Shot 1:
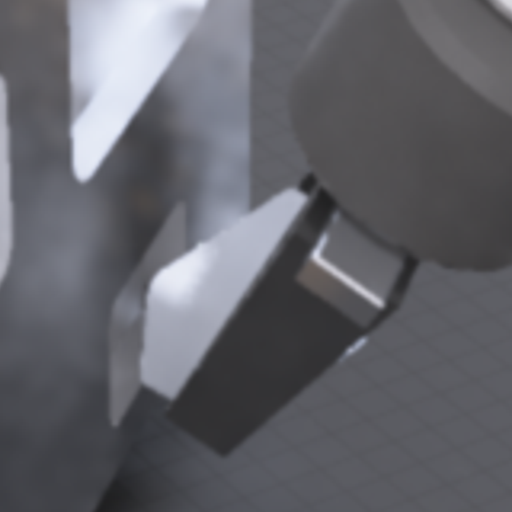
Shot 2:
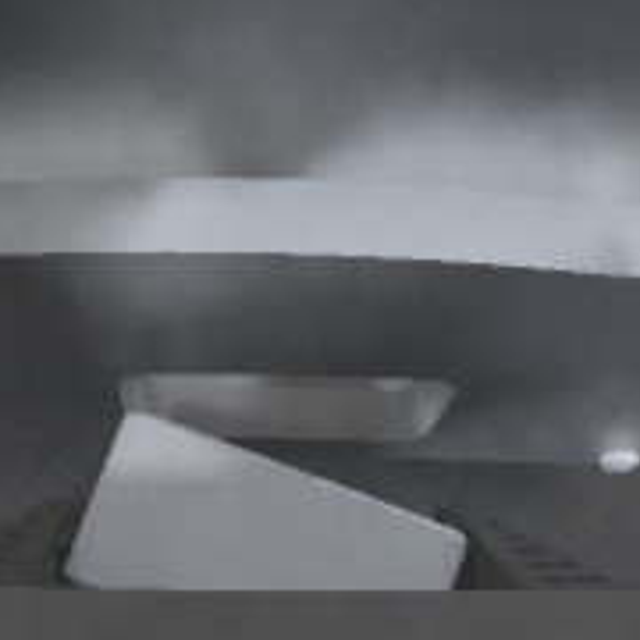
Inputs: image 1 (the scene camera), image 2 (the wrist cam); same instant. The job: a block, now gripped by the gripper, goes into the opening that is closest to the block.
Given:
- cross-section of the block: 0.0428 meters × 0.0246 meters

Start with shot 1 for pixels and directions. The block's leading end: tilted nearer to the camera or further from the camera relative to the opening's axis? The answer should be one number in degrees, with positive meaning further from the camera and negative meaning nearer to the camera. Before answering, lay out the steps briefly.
If it were straight, the block would be seen about 76° from end-on
It's seen about 63° from end-on
Its back end leans 76 - 63 = 13° nearer to the camera, so its leading end points further from the camera
So: 13
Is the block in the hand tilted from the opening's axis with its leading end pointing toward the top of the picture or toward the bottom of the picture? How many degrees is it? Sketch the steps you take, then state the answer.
Leading end at (216, 283)
10 mm back along its center line: (261, 307)
If it were straight, that would be at (270, 293)
The difference has a component of 16.3 px toward the bottom of the picture
At about 5.62 px/mm, that's 16.3 / 5.62 = 2.9 mm
Its back end leans asin(2.9 / 10) = 17° that way, so its leading end points toward the top of the picture
So: 17 deg up
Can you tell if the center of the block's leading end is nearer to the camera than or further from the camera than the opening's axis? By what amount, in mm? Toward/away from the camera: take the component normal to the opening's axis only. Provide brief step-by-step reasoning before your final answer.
Shot 1: leading end at (216, 283), opening at (149, 310)
Shot 2: leading end at (294, 484), opening at (284, 410)
Let g be the gap along the axis, d the offset away from shot 1's camera, and s the offset downward in shot 1
s ≈ -6.8 mm
In shot 1 it looks 11.1 mm out along the axis: 0.96 g + 0.27 d = 11.1
In shot 2 it looks 1.1 mm across the axis (right is positive): 0.79 d - 0.62 s = 1.1
Solving: g = 12.7 mm, d = -3.9 mm
So: 3.9 mm nearer
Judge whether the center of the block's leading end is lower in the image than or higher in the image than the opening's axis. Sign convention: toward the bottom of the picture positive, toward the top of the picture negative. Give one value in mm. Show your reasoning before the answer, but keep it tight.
Leading end at (216, 283), opening at (149, 310)
Gap along the axis ≈ 12.6 mm
Pushed straight in, it lands at (149, 272)
Its miss has a component of 37.9 px toward the top of the picture
Scale that way ≈ 5.56 px/mm
Offset = 37.9 / 5.56 = 6.8 mm
So: -6.8
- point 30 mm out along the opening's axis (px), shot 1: (308, 338)
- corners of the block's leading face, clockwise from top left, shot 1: (149, 278), (293, 185), (279, 288), (138, 385)
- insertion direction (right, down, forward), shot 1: [-0.97, -0.18, 0.15]
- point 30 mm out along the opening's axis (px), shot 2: (286, 629)
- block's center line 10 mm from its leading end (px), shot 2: (266, 559)
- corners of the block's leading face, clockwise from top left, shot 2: (129, 407), (469, 535), (428, 549), (150, 444)
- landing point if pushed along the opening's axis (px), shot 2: (293, 390)
